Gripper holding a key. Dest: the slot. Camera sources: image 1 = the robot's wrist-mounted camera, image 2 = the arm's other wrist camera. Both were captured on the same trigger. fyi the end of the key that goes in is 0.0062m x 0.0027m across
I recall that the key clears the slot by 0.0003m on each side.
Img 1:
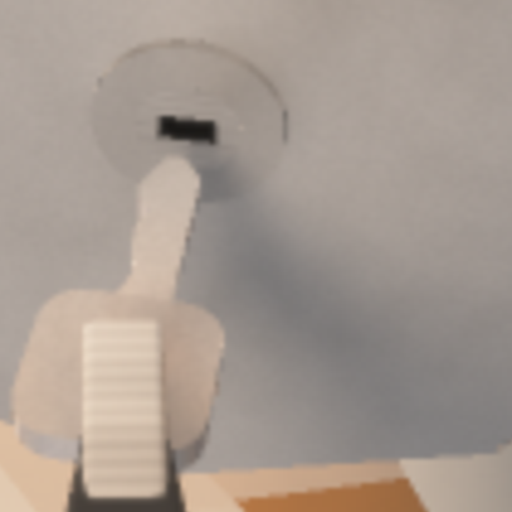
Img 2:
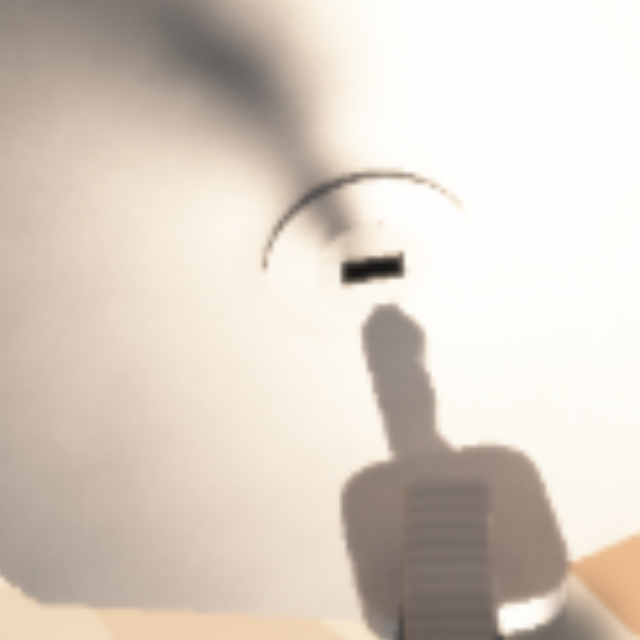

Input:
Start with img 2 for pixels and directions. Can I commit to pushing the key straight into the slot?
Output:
Yes. It's lined up and straight, so slide it straight in.
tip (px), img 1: (176, 166)
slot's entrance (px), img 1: (187, 129)
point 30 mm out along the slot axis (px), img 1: (134, 325)
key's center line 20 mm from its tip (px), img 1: (141, 299)
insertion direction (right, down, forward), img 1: [0.20, -0.74, 0.64]
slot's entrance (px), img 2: (372, 269)
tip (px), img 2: (385, 313)
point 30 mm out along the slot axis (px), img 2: (435, 480)
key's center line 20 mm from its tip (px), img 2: (427, 456)
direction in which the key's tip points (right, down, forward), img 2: [-0.23, -0.74, 0.63]
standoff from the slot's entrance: 6.7 mm
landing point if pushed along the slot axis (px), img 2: (373, 271)
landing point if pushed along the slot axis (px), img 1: (187, 127)
